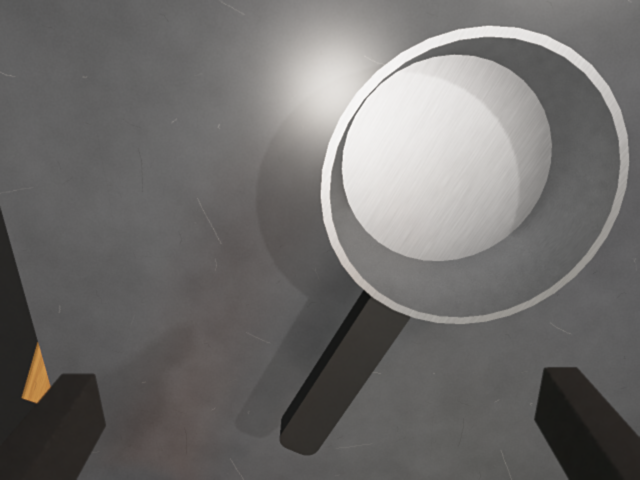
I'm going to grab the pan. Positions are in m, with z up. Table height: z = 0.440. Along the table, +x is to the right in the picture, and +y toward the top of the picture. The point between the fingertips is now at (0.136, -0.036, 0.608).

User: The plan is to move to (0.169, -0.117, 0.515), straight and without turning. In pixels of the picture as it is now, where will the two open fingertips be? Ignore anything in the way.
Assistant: (292, 409) and (495, 406)

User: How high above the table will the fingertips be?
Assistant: 0.075 m

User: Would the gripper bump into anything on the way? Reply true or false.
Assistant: false
